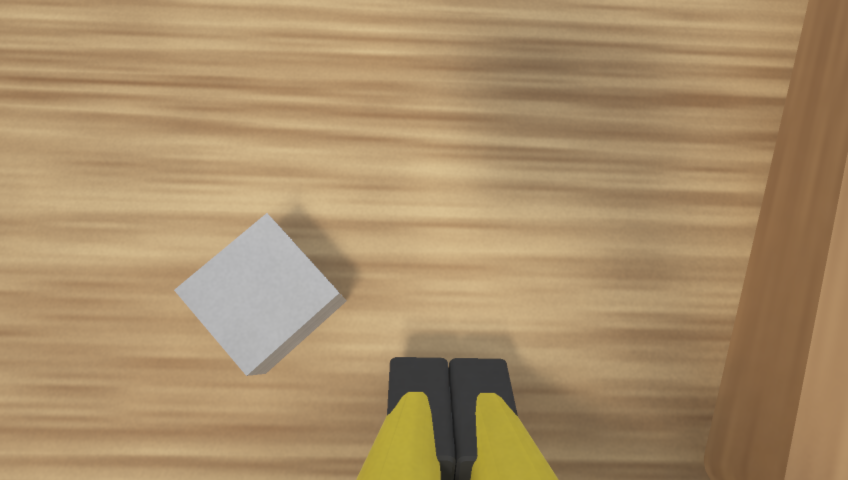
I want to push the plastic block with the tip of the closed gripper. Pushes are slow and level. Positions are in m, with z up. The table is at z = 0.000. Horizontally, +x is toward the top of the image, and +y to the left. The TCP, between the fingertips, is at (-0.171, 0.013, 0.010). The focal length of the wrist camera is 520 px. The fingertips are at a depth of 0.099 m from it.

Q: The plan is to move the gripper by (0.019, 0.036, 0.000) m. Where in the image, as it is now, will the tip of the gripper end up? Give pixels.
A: (263, 275)

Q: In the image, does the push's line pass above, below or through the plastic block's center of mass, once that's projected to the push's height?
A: Above it

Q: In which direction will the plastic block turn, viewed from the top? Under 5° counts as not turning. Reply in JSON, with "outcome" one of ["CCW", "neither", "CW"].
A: {"outcome": "CCW"}

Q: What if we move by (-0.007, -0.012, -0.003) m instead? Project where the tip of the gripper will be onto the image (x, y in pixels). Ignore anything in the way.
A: (506, 410)

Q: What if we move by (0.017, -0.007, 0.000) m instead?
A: (481, 284)
